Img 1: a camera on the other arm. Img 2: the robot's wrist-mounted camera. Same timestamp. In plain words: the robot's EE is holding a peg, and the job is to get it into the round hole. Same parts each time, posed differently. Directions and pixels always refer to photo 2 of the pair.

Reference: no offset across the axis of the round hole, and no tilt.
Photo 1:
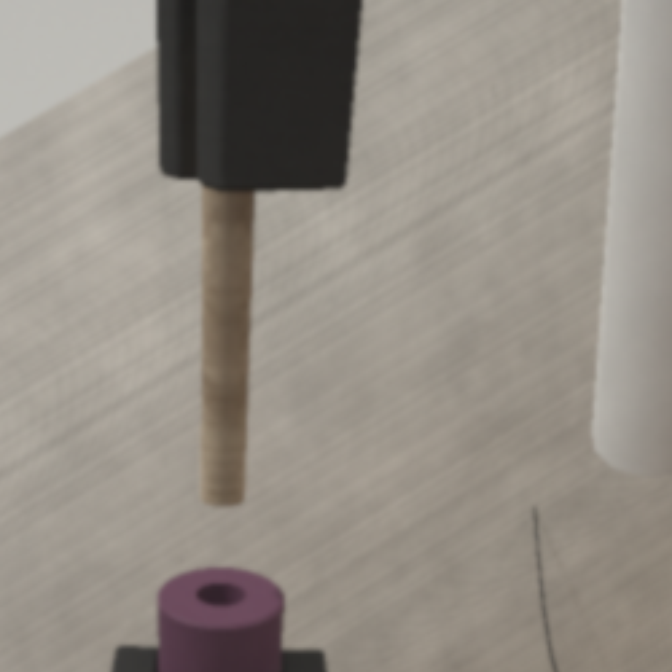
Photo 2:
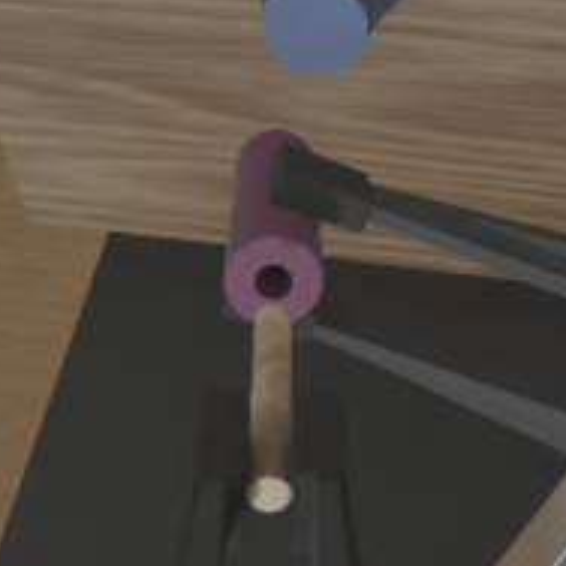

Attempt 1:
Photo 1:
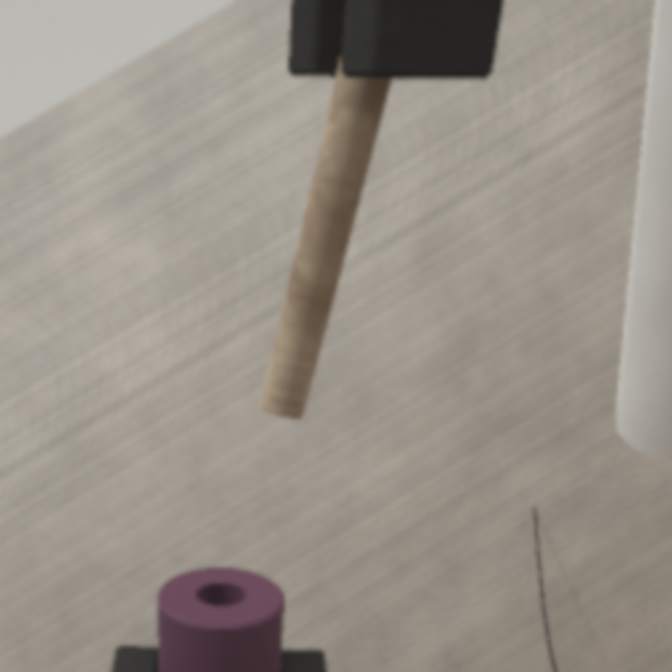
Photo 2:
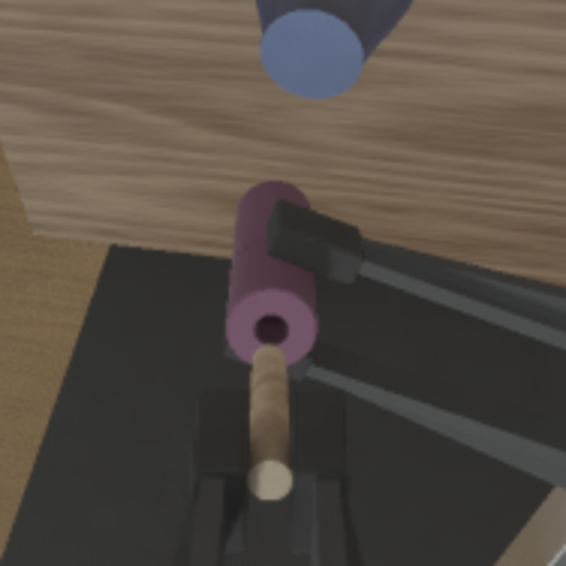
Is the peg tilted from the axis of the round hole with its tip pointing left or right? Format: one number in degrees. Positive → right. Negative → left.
-1
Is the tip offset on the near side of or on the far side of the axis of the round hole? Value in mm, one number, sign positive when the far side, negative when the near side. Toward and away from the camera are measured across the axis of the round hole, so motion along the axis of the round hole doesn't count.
-7.2
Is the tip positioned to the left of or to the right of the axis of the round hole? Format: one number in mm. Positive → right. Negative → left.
-0.3
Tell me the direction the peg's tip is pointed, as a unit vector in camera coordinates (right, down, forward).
[0.05, -0.45, 0.89]
